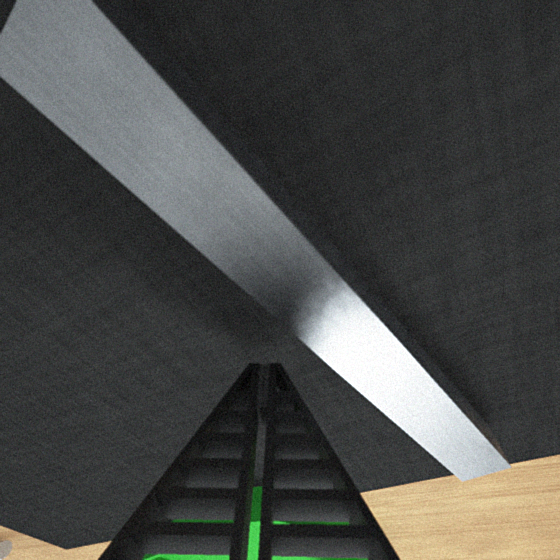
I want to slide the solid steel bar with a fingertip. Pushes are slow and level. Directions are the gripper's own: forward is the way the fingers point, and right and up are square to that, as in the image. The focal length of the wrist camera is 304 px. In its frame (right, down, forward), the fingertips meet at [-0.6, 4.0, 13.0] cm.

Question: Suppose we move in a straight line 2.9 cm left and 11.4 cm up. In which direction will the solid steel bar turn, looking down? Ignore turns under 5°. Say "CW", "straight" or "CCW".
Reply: CW

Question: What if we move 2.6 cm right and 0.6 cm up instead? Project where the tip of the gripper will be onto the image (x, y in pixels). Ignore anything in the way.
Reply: [327, 363]

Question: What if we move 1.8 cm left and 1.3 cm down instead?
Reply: [226, 390]
